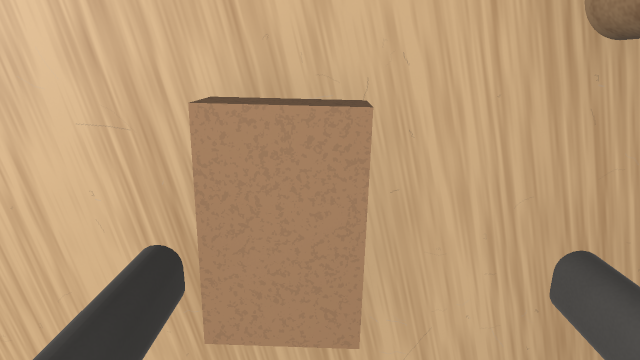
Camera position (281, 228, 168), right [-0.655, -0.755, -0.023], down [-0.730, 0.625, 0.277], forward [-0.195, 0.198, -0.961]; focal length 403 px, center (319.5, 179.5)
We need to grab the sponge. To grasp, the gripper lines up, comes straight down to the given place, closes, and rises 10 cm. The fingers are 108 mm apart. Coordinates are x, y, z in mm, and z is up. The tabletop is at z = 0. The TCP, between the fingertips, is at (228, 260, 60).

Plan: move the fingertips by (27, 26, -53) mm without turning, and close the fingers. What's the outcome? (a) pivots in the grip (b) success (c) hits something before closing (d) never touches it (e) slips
b

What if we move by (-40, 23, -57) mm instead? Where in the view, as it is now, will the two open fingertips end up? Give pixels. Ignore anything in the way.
(255, 299) and (487, 303)

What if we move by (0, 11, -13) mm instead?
(175, 273) and (499, 278)

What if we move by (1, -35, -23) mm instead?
(279, 177) and (604, 180)

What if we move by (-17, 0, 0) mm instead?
(224, 310) and (578, 316)
